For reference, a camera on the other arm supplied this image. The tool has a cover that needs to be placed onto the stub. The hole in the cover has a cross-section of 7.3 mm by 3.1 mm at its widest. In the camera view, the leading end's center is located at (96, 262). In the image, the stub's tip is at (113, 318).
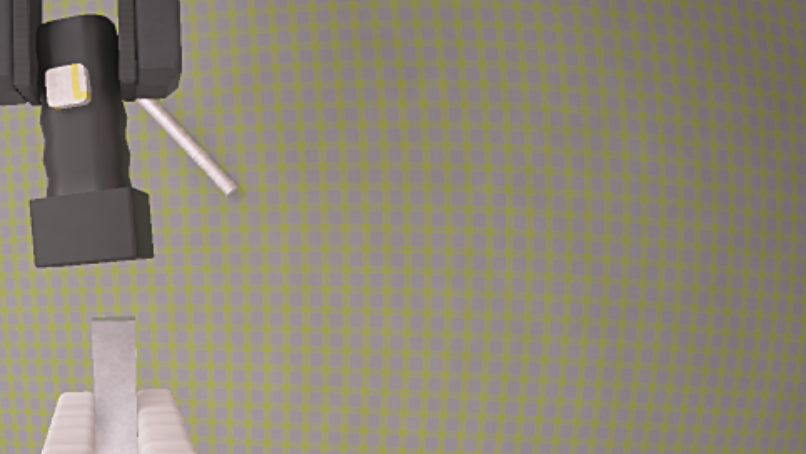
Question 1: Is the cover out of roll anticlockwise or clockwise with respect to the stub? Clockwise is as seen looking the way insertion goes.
Clockwise

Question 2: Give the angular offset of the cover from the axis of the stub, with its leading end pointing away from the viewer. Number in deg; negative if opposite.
-13

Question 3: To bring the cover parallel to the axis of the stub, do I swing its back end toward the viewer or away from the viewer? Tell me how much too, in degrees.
Toward, 13°

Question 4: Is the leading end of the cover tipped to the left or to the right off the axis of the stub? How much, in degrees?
Right, 3°

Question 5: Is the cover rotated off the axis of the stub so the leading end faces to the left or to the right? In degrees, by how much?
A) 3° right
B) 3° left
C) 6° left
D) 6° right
A

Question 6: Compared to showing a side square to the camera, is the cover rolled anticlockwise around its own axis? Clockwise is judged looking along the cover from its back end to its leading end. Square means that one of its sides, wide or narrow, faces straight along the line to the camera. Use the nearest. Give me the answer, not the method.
No

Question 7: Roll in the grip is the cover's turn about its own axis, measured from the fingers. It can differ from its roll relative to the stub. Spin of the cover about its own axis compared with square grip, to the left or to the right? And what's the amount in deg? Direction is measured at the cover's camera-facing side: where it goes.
Left, 13°

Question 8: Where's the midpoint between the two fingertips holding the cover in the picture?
(79, 94)

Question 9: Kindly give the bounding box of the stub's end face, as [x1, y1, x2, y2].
[91, 316, 134, 321]

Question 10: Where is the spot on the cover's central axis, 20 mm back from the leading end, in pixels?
(85, 135)

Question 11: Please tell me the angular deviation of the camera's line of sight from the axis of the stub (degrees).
73°

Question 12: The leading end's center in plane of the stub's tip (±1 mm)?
No

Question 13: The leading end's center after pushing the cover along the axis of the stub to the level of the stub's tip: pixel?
(98, 320)

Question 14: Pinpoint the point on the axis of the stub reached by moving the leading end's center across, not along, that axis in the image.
(111, 261)
